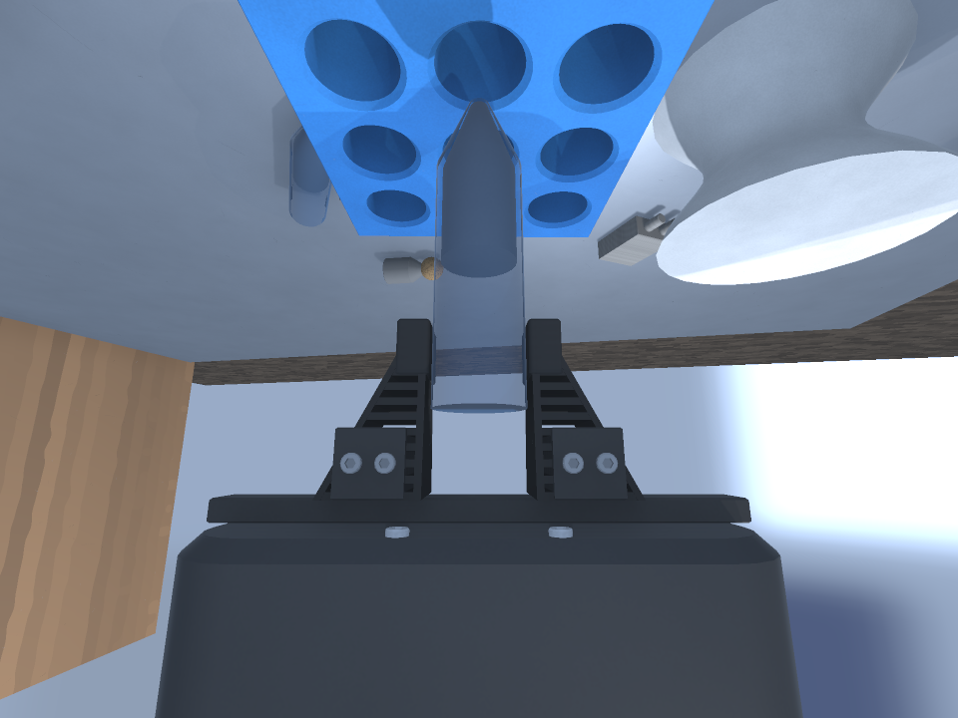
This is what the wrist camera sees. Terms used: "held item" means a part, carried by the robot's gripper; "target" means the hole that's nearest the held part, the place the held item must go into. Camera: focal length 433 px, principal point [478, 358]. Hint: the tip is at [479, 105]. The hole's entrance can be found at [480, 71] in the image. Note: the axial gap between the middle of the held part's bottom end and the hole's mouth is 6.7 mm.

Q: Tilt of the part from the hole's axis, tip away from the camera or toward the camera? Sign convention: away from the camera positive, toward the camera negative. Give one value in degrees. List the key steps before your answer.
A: Tip at [479, 105]
50 mm back along its center line: [479, 251]
If it were straight, that would be at [479, 251]
The difference has a component of 0.0 px away from the camera
At about 1.57 px/mm, that's 0.0 / 1.57 = 0.0 mm
Its tail end leans asin(0.0 / 50) = 0° that way
=> 0
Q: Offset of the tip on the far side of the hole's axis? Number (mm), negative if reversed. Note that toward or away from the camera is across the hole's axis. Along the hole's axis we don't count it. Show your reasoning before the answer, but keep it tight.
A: Tip at [479, 105], hole at [480, 71]
Gap along the axis ≈ 6.7 mm
Pushed straight in, it lands at [479, 88]
Its miss has a component of 16.4 px away from the camera
Scale that way ≈ 2.7 px/mm
Offset = 16.4 / 2.7 = 6.1 mm
=> 6.1
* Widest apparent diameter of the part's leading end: 20 px
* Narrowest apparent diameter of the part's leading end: 16 px
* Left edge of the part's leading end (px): [468, 105]
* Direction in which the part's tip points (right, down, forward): [0.00, -0.98, 0.22]
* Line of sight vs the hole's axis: 44°
